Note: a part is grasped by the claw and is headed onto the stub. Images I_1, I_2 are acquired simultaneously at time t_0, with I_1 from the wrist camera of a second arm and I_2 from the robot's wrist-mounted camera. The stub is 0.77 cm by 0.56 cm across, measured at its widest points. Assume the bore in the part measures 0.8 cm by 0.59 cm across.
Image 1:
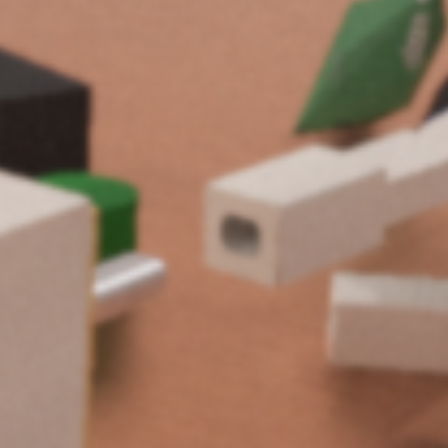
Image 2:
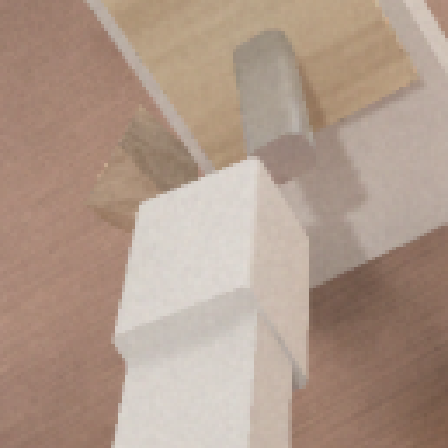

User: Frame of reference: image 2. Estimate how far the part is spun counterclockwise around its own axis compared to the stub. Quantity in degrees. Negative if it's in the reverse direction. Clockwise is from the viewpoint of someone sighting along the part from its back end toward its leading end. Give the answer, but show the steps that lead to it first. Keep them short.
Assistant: Across its leading end, its midline runs from (164, 248) to (285, 199)
Matched to the stub, that would run from (165, 250) to (284, 197)
So it's rolled about 2° clockwise
Final answer: -2
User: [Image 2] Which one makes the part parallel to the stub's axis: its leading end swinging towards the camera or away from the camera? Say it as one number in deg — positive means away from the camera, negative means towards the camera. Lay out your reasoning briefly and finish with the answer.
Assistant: Leading end at (224, 224)
30 mm back along its center line: (205, 404)
If it were straight, that would be at (242, 401)
The difference has a component of 0.4 px away from the camera
At about 8.75 px/mm, that's 0.4 / 8.75 = 0.0 mm
Its back end leans asin(0.0 / 30) = 0° that way
Final answer: 0
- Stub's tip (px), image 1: (144, 275)
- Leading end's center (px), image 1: (240, 236)
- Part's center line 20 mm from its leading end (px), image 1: (331, 201)
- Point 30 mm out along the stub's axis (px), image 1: (267, 224)
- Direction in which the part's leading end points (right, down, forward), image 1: [-0.77, 0.36, -0.52]
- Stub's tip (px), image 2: (282, 160)
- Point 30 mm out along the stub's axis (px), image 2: (309, 312)
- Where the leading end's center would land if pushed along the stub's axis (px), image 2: (217, 160)
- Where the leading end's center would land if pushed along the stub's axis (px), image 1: (181, 260)
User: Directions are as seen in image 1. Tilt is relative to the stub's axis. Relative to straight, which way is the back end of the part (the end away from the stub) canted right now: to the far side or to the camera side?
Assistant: Camera side
